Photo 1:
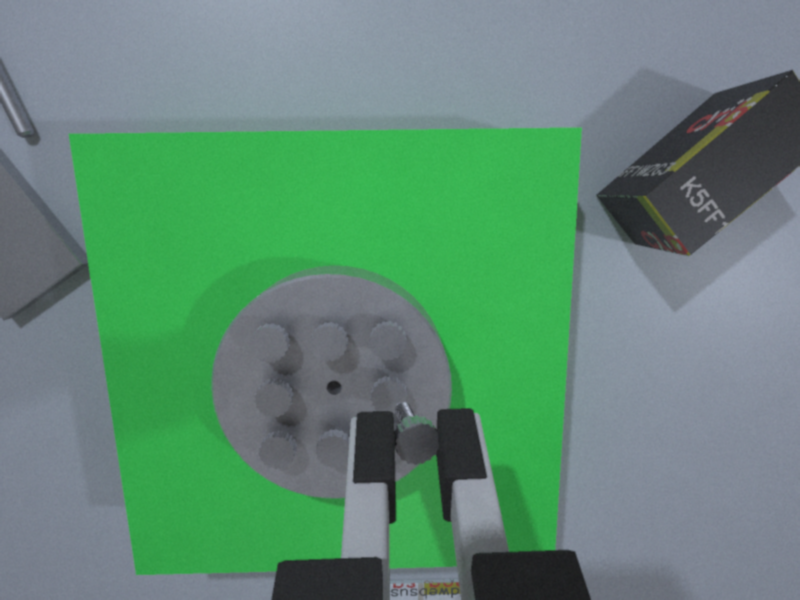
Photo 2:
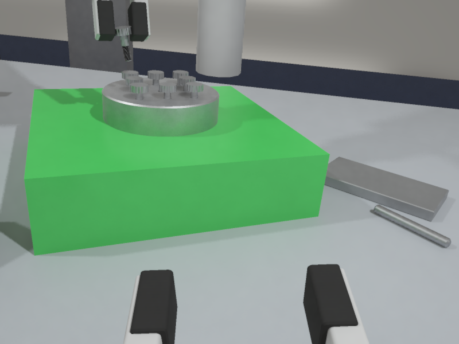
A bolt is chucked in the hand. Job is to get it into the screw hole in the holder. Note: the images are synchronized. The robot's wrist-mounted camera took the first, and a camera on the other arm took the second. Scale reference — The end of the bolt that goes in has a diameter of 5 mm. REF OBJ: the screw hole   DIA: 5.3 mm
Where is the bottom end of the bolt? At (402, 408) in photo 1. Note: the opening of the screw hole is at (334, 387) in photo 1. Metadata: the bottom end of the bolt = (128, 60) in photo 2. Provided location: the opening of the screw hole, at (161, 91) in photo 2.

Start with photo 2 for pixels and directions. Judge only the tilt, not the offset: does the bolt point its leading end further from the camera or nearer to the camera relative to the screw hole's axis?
Further
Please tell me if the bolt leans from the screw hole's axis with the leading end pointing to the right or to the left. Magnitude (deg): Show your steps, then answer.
Leading end at (128, 60)
20 mm back along its center line: (122, 29)
If it were straight, that would be at (127, 29)
The difference has a component of 5.1 px to the left
At about 1.57 px/mm, that's 5.1 / 1.57 = 3.2 mm
Its tail end leans asin(3.2 / 20) = 9° that way, so its leading end points to the right
=> 9° right
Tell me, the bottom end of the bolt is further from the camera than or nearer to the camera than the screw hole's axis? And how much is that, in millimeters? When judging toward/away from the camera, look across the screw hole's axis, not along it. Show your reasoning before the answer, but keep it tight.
Photo 2: leading end at (128, 60), screw hole at (161, 91)
Photo 1: leading end at (402, 408), screw hole at (334, 387)
Let g be the gap along the axis, d the offset away from photo 2's camera, and s the offset to the right in photo 2
s ≈ -22.4 mm
In photo 2 it looks 19.5 mm out along the axis: 0.97 g + 0.25 d + 0.01 s = 19.5
In photo 1 it looks 0.9 mm out along the axis: 0.4 g + 0.91 d + 0.11 s = 0.9
Solving: g = 21.9 mm, d = -5.9 mm
=> 5.9 mm nearer
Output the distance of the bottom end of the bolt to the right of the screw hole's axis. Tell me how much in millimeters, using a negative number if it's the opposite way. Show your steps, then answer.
Leading end at (128, 60), screw hole at (161, 91)
Gap along the axis ≈ 21.9 mm
Pushed straight in, it lands at (129, 92)
Its miss has a component of 32.3 px to the left
Scale that way ≈ 1.44 px/mm
Offset = 32.3 / 1.44 = 22.4 mm
=> -22.4
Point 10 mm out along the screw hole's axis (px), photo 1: (330, 399)
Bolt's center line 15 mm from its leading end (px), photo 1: (412, 432)
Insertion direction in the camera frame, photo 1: [-0.02, -0.22, 0.98]
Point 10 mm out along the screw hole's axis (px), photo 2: (161, 77)
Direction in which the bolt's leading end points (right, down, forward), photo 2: [0.08, 0.88, 0.46]
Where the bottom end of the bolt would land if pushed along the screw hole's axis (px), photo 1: (400, 381)
